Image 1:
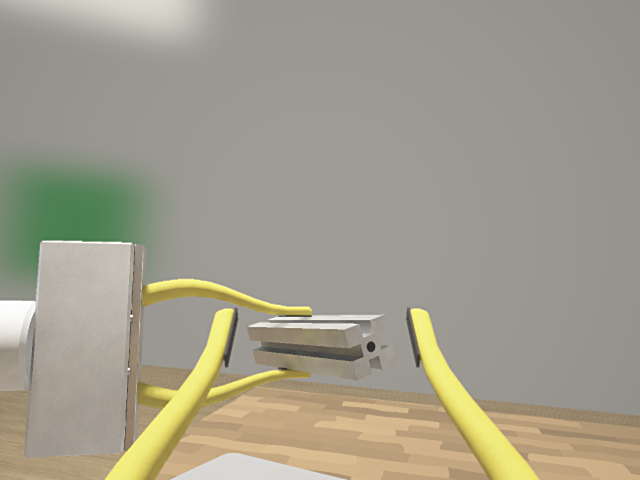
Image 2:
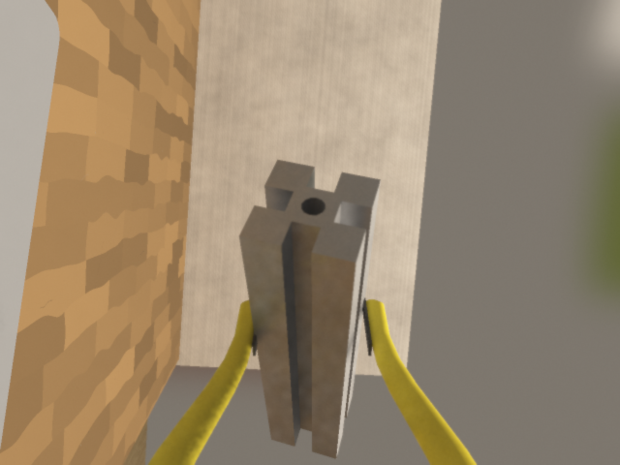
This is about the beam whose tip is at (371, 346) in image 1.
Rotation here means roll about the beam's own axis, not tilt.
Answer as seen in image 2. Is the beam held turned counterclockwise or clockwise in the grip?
Clockwise
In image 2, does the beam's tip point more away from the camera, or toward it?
Away
